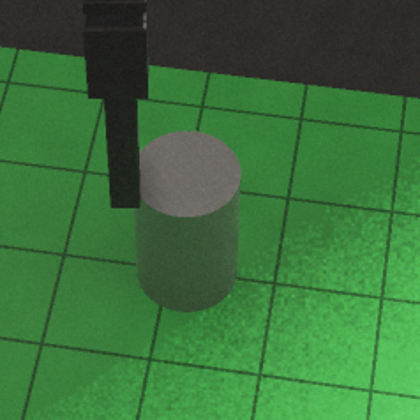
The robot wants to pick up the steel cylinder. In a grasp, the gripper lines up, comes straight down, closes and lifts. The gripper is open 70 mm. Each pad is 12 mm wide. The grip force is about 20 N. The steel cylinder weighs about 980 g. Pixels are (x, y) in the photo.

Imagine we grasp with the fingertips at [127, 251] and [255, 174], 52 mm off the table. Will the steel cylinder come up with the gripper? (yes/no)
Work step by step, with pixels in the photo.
Way in: clear.
The fingers overlap it by 21 mm from their tips.
Width at the pads: 46 mm
Once gripped, the pads press on it about 5° from head-on.
Weight: about 980 g
Center of mass: [186, 223], 6 mm horizontally from the middle of where it's gripped
The pads can hold that.
Answer: yes
